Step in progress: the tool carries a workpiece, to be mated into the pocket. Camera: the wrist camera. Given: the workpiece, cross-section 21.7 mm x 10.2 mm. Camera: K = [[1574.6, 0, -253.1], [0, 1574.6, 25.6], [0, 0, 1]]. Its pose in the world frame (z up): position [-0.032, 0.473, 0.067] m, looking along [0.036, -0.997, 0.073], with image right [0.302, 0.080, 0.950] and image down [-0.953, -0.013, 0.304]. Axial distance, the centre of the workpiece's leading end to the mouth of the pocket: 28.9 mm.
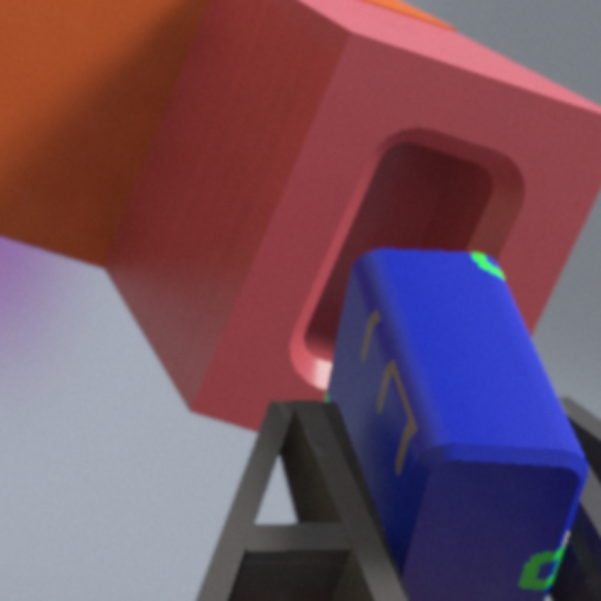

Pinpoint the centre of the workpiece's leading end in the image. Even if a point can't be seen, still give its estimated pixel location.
(400, 358)
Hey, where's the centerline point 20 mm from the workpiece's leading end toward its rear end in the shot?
(474, 573)
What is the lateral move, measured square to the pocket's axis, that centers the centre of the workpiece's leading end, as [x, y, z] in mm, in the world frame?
[-0.3, -0.1, 13.6]
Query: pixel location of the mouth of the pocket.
(406, 270)
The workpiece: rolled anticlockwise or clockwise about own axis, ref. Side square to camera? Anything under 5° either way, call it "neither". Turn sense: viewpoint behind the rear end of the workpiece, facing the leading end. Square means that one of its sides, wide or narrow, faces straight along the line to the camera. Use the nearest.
Clockwise
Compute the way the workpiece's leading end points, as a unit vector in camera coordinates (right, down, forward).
[0.12, -0.51, 0.85]
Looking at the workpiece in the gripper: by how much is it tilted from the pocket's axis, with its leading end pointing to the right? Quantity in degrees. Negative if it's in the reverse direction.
7
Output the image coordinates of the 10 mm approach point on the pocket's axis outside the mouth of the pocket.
(453, 313)
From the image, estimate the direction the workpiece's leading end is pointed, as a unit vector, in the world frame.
[0.55, -0.83, 0.02]
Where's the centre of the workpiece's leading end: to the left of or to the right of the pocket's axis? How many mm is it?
Left, 12.8 mm
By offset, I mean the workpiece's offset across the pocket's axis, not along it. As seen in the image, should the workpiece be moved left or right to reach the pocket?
Right
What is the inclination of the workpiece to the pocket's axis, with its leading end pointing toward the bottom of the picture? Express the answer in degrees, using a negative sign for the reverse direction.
-18
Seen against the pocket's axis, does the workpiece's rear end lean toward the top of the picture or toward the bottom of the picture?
Down
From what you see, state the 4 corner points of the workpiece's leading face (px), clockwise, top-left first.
(362, 249), (489, 255), (435, 459), (319, 452)
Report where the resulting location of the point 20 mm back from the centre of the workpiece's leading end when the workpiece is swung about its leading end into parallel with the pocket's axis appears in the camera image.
(530, 495)
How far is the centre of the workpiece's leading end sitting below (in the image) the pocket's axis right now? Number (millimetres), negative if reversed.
-4.5
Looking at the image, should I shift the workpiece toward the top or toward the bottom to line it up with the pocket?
Shift it toward the bottom of the image.
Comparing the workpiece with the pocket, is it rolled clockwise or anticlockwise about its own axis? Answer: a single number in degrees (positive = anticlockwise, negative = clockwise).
19
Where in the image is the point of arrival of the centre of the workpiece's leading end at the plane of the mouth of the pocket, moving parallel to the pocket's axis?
(273, 225)
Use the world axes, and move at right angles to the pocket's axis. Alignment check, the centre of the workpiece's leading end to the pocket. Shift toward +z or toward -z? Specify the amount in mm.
+z, 13.6 mm
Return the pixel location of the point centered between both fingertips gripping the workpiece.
(409, 421)
